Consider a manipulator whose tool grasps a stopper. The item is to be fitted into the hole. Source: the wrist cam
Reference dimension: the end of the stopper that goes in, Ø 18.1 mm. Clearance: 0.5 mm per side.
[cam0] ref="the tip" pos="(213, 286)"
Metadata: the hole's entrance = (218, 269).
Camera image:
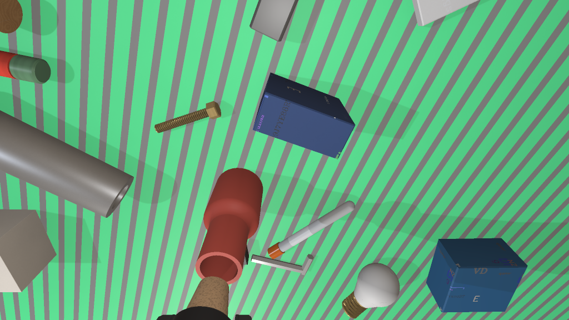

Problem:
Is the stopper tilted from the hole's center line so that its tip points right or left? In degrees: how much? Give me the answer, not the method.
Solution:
0°

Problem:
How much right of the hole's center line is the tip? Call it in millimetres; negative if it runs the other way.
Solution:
0

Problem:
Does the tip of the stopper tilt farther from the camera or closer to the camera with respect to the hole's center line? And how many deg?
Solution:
0°

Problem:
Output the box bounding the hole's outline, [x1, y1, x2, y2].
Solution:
[199, 255, 237, 282]

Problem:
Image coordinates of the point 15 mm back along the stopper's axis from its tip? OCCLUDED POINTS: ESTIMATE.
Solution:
(206, 316)

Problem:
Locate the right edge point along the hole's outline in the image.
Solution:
(237, 273)

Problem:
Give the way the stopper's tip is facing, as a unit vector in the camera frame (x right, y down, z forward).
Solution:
[0.00, -0.46, 0.89]

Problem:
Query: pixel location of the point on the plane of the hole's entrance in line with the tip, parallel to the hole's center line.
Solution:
(218, 269)

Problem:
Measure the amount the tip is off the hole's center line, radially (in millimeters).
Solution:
0 mm
